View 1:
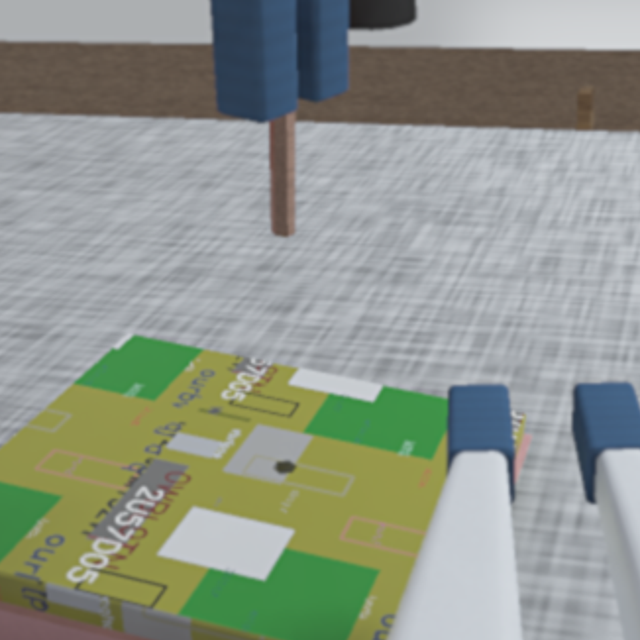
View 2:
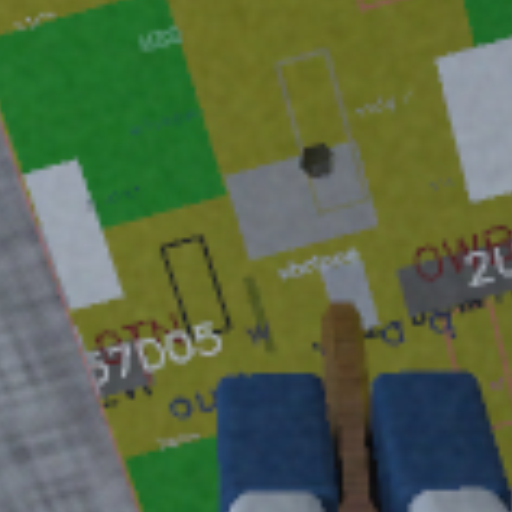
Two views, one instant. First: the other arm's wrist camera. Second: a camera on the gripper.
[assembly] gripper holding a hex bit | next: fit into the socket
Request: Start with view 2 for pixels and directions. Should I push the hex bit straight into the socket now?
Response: Not yet. Roll the hex bit 16° counterclockwise, as seen from its rear end. Then slide it straight in.
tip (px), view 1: (283, 233)
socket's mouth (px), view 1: (284, 467)
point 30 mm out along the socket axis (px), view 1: (284, 312)
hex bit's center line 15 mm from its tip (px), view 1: (282, 135)
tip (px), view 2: (341, 317)
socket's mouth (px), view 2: (317, 161)
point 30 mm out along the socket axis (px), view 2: (331, 261)
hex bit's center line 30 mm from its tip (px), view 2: (354, 486)
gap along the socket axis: 43.4 mm
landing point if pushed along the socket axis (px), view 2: (320, 161)
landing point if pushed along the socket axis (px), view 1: (283, 467)
